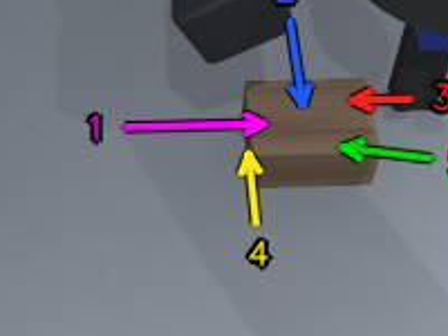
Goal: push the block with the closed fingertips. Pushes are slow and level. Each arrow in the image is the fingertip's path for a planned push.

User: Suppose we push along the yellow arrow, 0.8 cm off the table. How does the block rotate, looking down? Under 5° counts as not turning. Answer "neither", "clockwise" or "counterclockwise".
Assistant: clockwise
